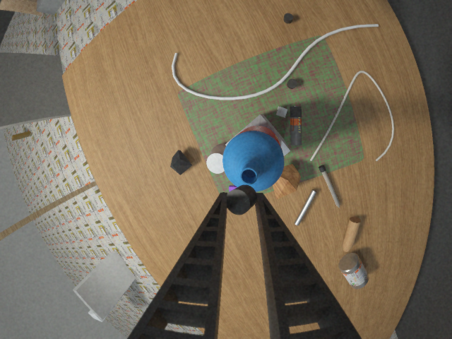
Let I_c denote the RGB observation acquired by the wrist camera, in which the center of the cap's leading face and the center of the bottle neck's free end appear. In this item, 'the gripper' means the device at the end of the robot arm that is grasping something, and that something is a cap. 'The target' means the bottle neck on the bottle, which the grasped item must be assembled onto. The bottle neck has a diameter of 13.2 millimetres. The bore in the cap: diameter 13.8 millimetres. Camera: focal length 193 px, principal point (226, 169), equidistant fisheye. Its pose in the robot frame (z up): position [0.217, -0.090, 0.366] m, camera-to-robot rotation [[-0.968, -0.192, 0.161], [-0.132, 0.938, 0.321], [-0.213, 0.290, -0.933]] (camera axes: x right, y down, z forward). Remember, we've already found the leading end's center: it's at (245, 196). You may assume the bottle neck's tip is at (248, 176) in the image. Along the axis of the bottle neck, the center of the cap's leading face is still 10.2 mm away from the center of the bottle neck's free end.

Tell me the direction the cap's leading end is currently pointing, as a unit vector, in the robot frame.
[-0.26, 0.10, -0.96]
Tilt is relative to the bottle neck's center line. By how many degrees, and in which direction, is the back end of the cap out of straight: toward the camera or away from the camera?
5°, toward the camera
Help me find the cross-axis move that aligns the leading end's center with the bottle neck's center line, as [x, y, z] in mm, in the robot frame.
[1.1, -11.5, 0.0]
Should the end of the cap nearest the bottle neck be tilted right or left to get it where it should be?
left
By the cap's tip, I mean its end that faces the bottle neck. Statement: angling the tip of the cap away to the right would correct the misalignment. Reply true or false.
false
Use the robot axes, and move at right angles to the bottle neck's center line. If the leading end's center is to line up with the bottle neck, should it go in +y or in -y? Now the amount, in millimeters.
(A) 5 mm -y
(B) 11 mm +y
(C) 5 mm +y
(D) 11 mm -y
D
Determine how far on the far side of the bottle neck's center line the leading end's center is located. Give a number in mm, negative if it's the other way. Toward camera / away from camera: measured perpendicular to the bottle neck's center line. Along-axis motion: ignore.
11
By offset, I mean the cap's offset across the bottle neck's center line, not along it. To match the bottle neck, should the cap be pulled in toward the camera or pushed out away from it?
Pulled in
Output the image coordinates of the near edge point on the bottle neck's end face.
(251, 168)
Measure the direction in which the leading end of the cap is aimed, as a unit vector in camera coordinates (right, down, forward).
[0.44, -0.13, 0.89]
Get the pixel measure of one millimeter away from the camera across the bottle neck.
1.3
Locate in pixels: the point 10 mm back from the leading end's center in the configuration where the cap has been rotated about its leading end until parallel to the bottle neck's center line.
(244, 202)
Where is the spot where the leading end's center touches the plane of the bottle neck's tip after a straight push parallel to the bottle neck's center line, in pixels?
(247, 190)
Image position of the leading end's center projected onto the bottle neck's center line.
(247, 181)
